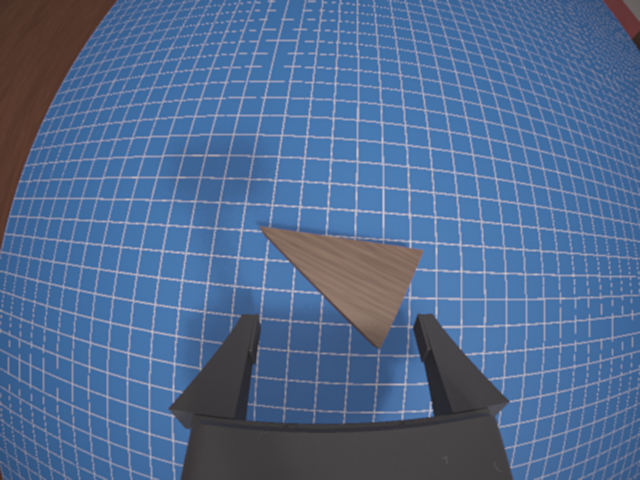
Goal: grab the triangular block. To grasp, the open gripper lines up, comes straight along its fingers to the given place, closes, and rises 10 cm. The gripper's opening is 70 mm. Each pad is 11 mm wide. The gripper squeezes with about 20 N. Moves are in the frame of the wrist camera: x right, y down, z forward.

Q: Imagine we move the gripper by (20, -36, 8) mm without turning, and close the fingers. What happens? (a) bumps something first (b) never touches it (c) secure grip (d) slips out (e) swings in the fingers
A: b

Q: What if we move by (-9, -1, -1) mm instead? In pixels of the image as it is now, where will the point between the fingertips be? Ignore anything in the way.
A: (318, 321)

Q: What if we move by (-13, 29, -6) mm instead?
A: (309, 387)

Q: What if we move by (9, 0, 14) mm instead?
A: (356, 314)

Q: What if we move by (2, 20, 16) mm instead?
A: (340, 351)
